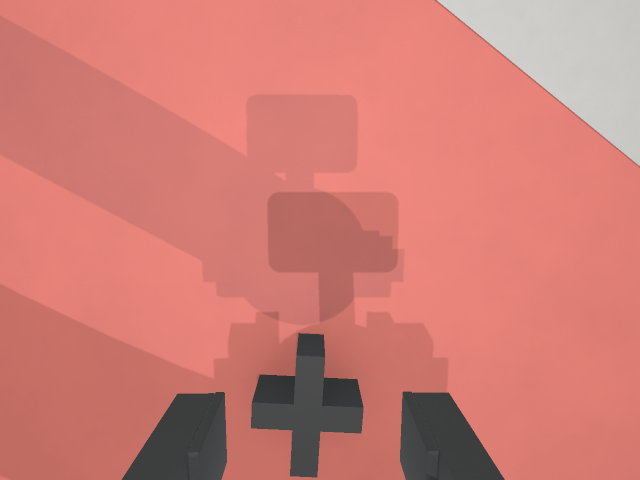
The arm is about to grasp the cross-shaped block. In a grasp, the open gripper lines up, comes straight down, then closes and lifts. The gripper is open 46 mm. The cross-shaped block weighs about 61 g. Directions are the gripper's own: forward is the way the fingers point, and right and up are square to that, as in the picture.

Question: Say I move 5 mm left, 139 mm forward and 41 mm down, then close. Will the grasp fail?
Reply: No.

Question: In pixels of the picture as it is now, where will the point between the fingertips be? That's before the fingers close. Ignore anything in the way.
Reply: [305, 347]

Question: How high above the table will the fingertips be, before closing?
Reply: 6 mm
